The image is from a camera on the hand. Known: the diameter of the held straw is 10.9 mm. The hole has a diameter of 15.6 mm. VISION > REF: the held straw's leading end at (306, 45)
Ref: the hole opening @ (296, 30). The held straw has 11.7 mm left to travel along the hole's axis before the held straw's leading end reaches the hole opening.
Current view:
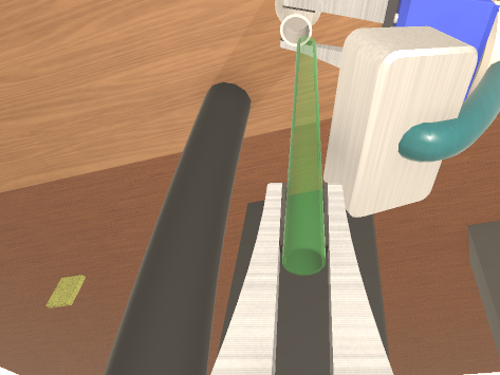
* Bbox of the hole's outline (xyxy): [282, 16, 309, 44]
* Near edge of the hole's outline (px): (296, 16)
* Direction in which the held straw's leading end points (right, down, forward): [-0.02, -0.60, 0.80]
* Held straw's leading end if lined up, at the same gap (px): (295, 36)
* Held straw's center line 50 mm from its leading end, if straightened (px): (306, 78)
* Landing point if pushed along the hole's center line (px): (306, 39)
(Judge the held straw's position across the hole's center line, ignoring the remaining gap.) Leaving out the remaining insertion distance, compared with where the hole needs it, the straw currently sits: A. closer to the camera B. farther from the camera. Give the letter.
B
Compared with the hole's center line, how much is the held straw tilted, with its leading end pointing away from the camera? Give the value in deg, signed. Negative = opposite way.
-4
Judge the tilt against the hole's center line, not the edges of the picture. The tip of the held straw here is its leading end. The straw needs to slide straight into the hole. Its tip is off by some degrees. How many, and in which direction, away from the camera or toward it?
4 degrees, toward the camera.
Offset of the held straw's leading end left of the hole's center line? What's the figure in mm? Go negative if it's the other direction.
-6.4
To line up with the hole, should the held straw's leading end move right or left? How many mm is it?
Left, 6.4 mm
